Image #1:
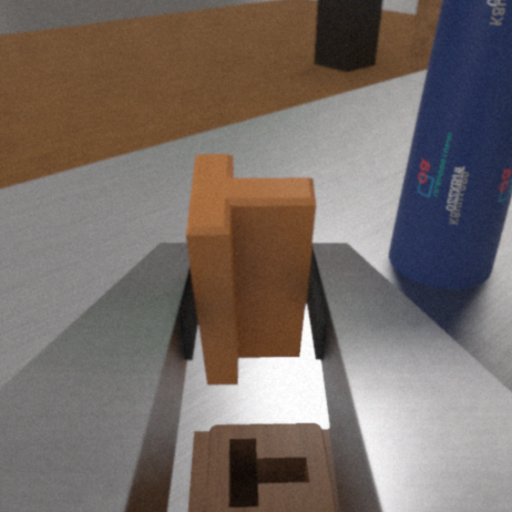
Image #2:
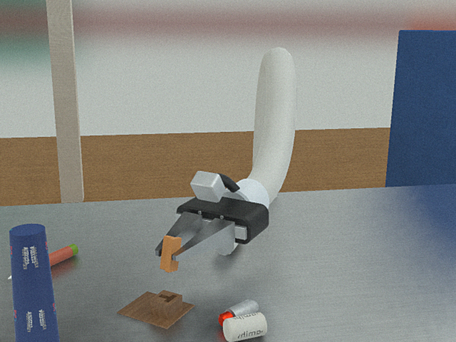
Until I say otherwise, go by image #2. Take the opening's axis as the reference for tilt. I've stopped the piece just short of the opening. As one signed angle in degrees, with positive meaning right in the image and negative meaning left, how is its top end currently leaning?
8°

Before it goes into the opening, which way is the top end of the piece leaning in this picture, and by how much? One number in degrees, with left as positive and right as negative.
-8°

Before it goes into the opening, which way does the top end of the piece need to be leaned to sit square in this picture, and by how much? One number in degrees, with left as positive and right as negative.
8°

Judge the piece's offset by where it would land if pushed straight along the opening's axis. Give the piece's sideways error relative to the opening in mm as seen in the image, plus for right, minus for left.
+2 mm

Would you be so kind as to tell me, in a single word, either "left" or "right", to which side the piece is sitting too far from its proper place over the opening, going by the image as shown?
right

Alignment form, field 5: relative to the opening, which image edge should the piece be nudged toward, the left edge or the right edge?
Left edge

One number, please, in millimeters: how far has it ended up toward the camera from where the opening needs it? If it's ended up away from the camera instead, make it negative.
+3 mm

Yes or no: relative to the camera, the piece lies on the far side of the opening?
No

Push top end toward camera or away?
toward

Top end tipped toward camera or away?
away

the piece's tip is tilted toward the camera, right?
yes
